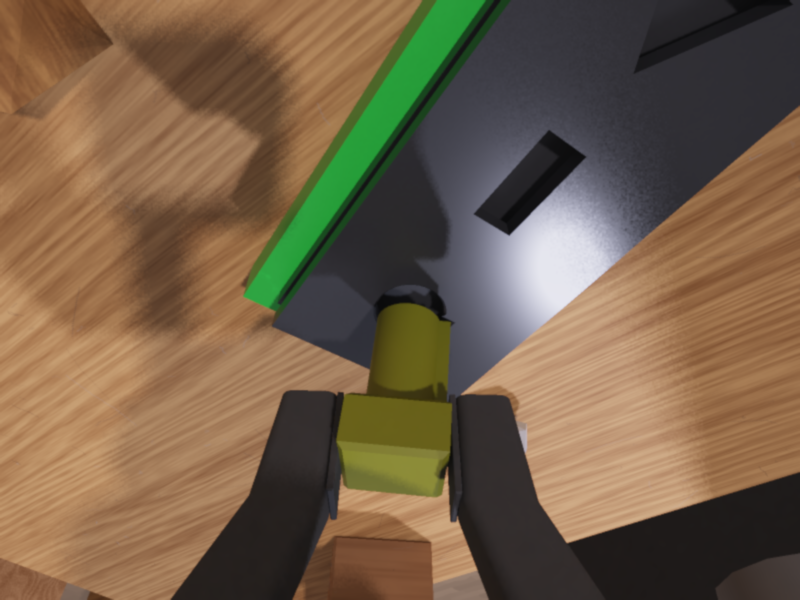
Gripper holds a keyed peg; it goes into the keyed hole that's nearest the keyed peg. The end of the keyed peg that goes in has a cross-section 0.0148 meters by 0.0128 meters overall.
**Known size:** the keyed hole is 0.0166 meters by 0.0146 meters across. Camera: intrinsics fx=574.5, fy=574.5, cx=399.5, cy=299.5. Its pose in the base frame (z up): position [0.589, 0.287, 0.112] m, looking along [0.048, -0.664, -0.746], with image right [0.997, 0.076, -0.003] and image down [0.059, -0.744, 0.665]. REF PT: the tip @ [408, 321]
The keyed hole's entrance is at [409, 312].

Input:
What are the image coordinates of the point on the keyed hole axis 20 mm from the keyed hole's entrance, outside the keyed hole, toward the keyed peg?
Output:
[410, 386]
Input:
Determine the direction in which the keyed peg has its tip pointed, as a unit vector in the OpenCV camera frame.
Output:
[0.10, -0.77, 0.64]
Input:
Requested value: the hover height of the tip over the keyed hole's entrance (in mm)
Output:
4.6 mm
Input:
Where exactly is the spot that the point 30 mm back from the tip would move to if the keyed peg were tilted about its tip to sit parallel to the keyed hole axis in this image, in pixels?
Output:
[410, 448]
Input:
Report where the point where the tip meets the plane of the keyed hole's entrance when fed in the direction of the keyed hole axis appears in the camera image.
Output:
[408, 306]
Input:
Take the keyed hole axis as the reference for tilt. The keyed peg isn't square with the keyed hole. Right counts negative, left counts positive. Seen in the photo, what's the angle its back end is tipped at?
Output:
5°
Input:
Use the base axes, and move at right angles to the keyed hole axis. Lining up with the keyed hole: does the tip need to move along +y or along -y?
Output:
-y
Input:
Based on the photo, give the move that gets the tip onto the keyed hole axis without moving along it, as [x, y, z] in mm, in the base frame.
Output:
[0.4, -1.6, 0.0]
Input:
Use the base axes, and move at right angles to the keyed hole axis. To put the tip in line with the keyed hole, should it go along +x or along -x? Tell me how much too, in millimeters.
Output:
+x, 0.4 mm
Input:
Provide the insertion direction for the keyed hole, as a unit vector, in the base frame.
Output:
[0.00, 0.00, -1.00]
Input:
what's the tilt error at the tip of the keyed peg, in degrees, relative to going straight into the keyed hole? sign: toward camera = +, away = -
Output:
+8°
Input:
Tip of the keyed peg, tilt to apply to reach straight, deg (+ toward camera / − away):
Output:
-8°
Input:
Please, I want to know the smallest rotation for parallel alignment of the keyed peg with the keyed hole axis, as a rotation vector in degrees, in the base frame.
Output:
[-9, 5, 0]
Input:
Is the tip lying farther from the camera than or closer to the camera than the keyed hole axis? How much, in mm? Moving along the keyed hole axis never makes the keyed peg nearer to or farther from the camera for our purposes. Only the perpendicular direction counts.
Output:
closer, 1.6 mm
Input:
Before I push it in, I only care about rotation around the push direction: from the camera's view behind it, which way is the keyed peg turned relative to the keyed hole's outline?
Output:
Counterclockwise
